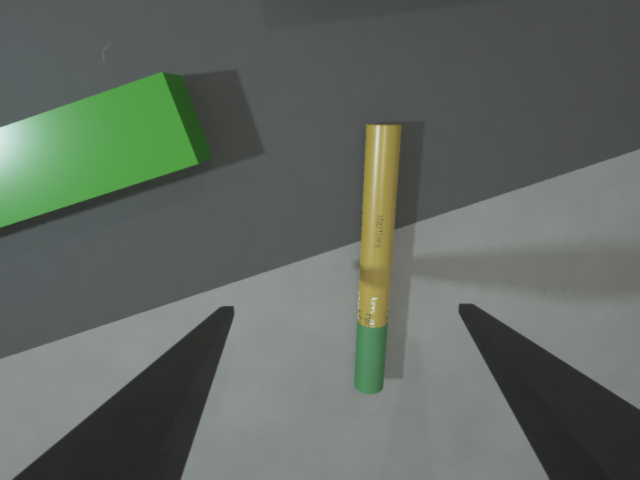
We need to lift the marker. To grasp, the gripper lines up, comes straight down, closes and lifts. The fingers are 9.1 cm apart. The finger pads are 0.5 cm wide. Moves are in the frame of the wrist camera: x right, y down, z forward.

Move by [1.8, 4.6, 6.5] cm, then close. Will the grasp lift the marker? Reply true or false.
true

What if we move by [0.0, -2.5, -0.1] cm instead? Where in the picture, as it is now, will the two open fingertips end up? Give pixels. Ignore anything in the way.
[233, 248] and [459, 246]

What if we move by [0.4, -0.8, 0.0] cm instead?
[243, 289] and [467, 286]

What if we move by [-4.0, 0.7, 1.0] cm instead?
[145, 323] and [357, 320]

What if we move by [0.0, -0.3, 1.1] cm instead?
[239, 299] and [450, 296]

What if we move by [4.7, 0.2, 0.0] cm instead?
[349, 314] and [573, 312]

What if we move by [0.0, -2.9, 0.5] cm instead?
[236, 238] and [455, 236]

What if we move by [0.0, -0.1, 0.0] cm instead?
[234, 307] and [458, 304]
